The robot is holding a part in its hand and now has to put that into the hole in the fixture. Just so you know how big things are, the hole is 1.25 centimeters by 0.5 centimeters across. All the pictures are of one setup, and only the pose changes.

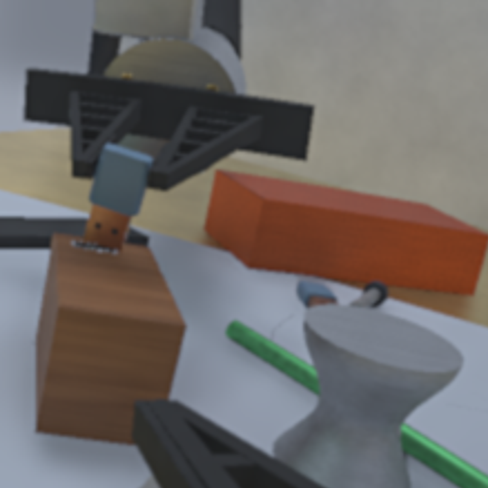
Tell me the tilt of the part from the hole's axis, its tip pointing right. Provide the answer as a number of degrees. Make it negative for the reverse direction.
-5
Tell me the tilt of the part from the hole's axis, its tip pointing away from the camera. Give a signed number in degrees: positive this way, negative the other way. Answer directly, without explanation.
+6
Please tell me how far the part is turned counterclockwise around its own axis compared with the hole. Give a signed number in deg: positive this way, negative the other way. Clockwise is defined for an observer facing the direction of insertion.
-16
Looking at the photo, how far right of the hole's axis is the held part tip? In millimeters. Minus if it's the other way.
+2
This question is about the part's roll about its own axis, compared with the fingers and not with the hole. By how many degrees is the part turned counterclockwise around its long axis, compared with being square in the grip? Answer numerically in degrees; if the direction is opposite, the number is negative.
0
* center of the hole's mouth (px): (94, 246)
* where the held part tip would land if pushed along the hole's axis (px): (101, 252)

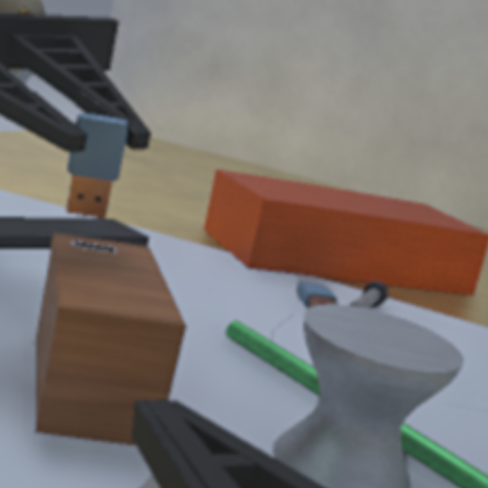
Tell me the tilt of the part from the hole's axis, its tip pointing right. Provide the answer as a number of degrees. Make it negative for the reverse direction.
0
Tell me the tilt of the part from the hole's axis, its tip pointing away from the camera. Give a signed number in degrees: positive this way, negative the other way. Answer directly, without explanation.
+3
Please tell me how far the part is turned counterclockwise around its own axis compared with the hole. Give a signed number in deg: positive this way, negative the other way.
0
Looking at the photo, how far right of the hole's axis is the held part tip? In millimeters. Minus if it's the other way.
-4
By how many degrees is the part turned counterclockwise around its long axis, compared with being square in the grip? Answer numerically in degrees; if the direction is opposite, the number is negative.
-27
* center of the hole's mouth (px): (94, 246)
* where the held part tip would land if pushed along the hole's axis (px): (79, 249)

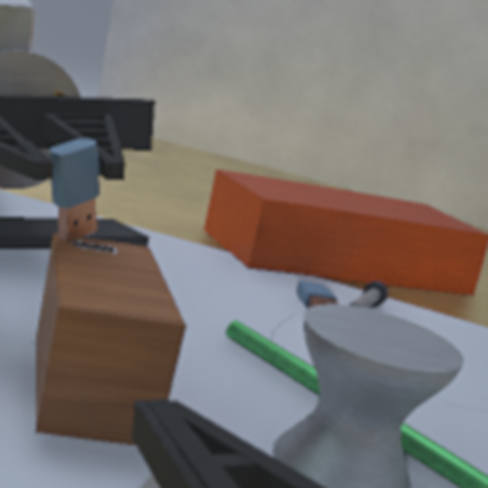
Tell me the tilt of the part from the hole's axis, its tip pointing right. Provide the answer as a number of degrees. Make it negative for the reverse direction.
+12
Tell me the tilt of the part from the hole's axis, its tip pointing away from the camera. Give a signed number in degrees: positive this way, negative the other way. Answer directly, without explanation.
+12
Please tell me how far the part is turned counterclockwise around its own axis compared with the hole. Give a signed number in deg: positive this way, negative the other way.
+39
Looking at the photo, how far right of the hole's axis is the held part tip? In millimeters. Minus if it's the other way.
-5
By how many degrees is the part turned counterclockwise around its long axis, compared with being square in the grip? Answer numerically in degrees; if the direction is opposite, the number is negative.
+27
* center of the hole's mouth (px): (94, 246)
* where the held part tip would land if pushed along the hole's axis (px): (77, 240)

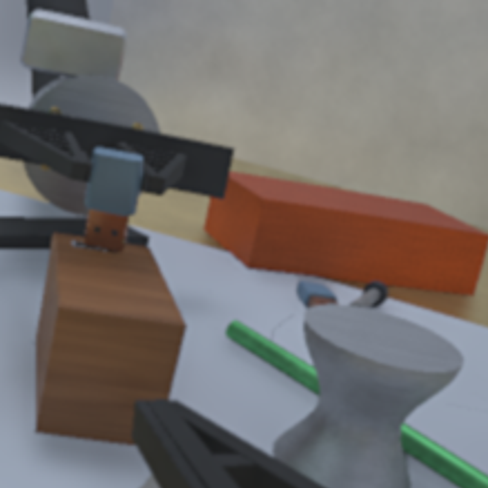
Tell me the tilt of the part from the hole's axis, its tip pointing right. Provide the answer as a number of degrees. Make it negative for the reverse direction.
+1
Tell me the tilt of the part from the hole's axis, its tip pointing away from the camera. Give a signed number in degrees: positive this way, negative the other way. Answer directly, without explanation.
+6
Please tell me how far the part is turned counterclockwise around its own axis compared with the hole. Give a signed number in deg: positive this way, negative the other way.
-13
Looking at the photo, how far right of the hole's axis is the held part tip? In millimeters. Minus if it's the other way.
+3
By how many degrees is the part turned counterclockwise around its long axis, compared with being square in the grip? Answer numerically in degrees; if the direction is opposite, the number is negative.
-12
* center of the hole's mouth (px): (94, 246)
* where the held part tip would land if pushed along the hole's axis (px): (103, 249)
